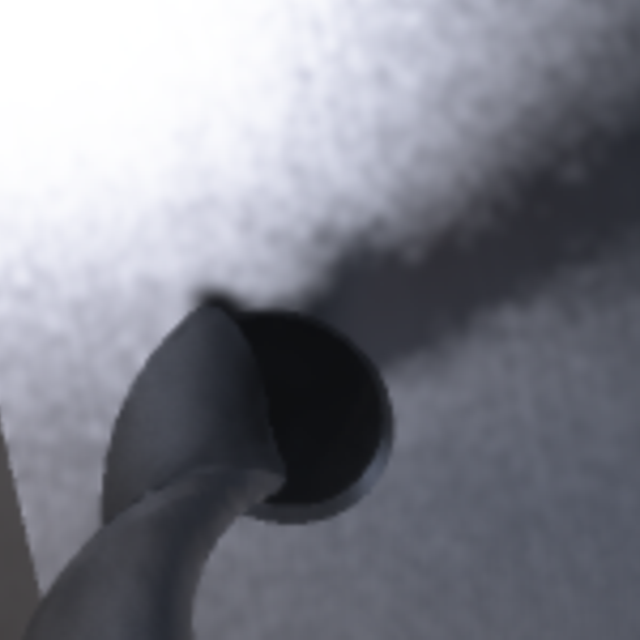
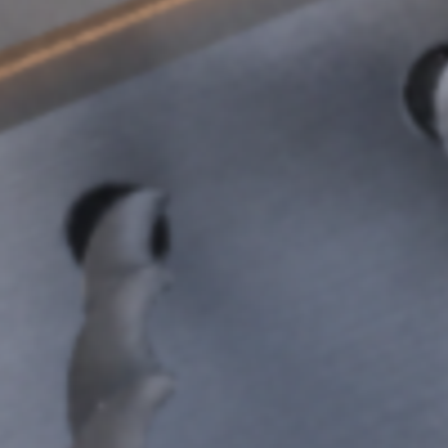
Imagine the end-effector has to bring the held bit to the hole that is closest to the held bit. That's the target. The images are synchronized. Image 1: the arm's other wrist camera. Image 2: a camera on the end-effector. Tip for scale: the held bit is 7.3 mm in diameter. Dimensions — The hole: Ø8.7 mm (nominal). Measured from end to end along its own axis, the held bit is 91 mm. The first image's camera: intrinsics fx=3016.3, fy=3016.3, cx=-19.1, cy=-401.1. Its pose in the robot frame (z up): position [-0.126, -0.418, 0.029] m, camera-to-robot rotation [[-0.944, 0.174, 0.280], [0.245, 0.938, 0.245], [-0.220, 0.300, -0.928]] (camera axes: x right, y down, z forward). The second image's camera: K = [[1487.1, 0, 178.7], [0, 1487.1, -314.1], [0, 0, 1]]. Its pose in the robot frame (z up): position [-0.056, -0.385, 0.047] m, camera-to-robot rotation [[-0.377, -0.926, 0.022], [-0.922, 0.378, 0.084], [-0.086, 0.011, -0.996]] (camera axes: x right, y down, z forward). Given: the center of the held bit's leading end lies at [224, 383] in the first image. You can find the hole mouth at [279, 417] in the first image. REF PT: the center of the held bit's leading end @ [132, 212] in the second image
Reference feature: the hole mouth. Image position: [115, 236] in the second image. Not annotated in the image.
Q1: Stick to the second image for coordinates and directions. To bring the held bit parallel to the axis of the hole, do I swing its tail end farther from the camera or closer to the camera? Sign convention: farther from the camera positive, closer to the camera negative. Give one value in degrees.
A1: -1
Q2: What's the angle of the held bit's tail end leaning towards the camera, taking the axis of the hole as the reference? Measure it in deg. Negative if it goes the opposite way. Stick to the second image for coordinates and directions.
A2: -1
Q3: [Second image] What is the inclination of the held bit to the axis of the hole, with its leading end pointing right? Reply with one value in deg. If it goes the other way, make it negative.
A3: 1
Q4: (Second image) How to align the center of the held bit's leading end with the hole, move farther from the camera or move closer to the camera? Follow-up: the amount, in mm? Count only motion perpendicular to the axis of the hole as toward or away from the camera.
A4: Farther, 2 mm
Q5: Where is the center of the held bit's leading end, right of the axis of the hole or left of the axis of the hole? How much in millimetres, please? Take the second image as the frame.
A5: Right, 1 mm
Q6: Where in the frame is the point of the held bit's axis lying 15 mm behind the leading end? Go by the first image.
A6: [160, 561]
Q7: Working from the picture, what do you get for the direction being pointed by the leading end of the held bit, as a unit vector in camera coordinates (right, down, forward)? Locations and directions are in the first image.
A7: [0.24, -0.20, 0.95]
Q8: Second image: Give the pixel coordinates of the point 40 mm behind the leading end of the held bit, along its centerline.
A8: [119, 429]
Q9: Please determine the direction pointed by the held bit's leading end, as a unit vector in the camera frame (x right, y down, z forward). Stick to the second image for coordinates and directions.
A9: [-0.01, 0.02, 1.00]
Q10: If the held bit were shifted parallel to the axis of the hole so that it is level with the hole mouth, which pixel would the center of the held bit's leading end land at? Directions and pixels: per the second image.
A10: [132, 208]
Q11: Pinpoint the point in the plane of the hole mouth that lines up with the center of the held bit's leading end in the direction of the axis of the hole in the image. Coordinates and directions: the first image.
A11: [229, 372]
